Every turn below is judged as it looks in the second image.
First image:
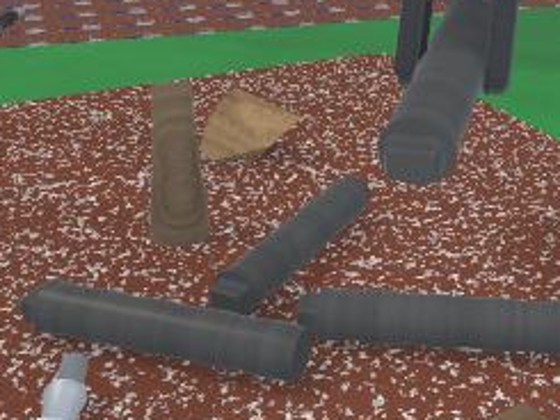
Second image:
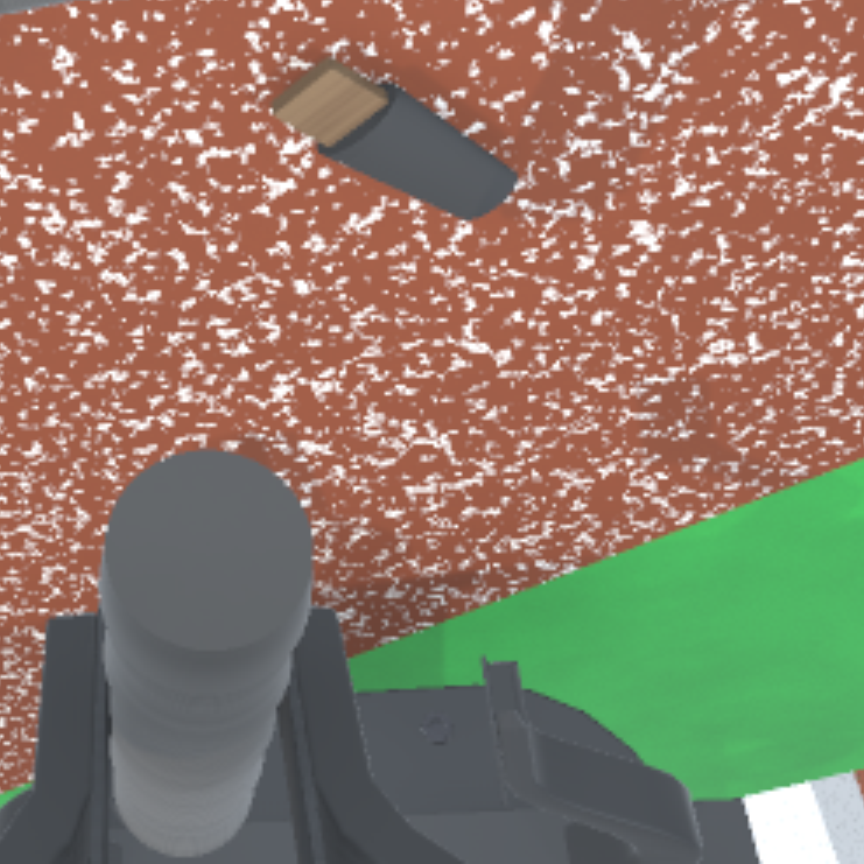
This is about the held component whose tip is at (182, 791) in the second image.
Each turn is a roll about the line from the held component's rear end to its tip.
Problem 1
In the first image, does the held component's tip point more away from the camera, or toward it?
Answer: toward
